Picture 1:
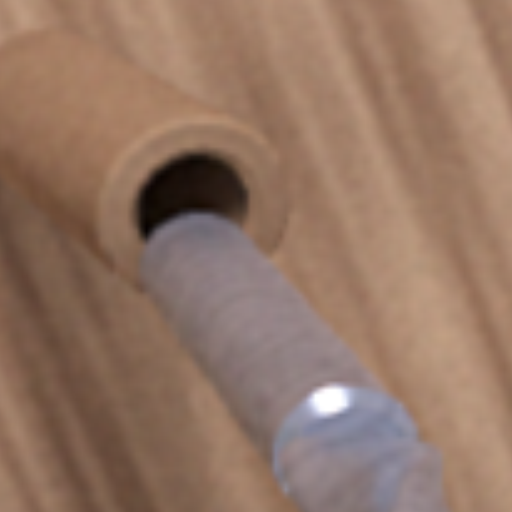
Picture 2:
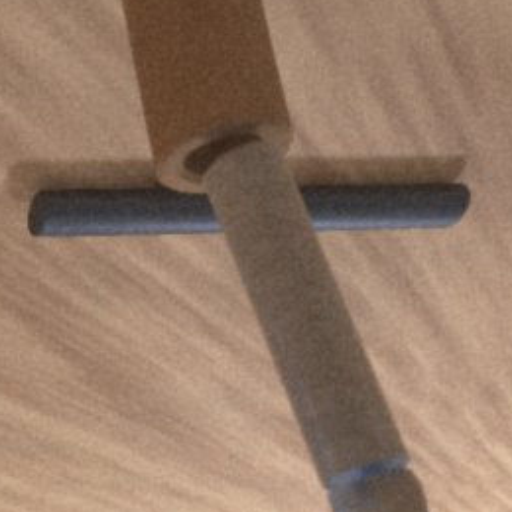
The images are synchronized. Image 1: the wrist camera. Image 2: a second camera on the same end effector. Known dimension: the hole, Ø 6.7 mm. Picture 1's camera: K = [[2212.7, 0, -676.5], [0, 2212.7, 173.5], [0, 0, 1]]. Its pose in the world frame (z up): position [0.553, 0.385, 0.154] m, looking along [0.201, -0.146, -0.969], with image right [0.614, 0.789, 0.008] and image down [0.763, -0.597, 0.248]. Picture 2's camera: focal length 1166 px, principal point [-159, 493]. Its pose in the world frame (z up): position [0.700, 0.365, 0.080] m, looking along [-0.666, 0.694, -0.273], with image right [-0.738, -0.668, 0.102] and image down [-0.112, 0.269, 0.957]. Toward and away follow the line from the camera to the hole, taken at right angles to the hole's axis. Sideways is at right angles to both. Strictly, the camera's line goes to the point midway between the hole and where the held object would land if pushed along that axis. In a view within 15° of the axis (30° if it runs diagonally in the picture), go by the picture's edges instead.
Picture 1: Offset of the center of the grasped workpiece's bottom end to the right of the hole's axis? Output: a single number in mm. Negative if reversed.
-0.5

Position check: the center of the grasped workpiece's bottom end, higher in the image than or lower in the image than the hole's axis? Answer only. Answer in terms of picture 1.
Lower

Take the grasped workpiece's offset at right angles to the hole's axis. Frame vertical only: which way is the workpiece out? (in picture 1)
Toward the bottom

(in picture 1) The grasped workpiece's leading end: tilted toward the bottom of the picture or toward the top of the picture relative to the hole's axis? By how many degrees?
Up, 1°

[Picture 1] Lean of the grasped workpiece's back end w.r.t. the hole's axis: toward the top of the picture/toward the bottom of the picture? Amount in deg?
Down, 1°
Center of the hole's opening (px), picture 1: [195, 211]
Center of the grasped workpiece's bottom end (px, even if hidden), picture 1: [194, 263]
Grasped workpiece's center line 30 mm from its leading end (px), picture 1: [355, 465]
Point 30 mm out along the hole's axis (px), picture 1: [450, 384]
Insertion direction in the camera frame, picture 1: [-0.01, -0.25, 0.97]
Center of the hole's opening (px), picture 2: [224, 159]
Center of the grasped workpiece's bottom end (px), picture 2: [239, 160]
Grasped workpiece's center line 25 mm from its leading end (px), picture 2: [348, 431]
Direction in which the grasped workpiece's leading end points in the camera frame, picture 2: [-0.23, -0.92, 0.31]
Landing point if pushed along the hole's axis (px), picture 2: [235, 142]
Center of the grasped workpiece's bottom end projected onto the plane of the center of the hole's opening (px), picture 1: [182, 254]
